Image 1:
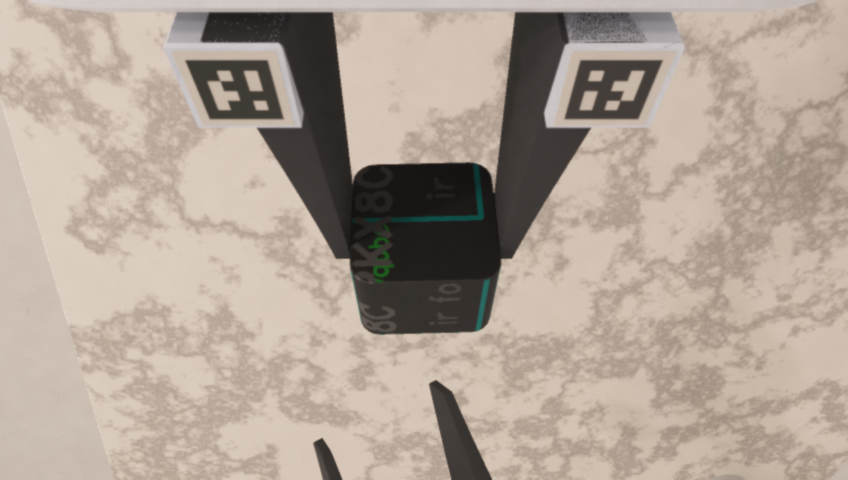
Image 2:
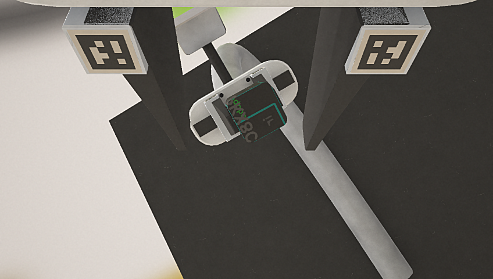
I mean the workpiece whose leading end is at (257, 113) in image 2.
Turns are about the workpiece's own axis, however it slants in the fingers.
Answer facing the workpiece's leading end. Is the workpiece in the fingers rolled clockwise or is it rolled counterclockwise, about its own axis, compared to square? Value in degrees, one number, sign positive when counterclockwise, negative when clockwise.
-2
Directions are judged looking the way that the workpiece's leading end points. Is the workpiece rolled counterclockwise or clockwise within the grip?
Counterclockwise
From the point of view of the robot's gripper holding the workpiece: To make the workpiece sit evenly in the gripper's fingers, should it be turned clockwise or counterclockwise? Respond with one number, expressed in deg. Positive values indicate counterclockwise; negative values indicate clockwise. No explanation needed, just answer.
-2
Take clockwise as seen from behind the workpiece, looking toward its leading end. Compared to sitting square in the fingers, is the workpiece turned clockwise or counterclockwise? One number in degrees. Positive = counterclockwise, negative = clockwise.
+2
